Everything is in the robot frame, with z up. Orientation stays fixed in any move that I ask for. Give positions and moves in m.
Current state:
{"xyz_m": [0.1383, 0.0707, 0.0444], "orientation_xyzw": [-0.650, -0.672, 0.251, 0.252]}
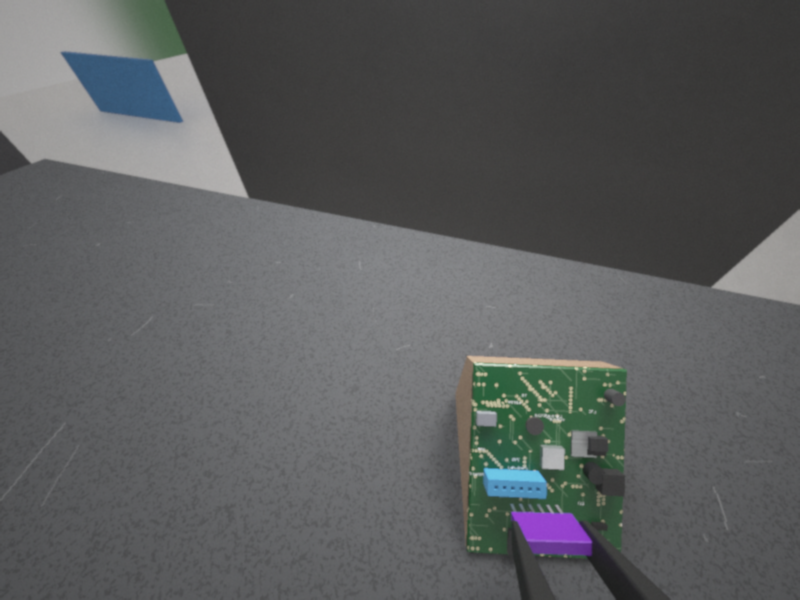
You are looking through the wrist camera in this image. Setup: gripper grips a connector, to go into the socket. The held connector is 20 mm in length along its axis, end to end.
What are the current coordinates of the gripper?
[0.1383, 0.0707, 0.0444]
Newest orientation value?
[-0.650, -0.672, 0.251, 0.252]
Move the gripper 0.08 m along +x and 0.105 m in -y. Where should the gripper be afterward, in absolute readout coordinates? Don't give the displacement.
[0.2183, -0.0343, 0.0444]
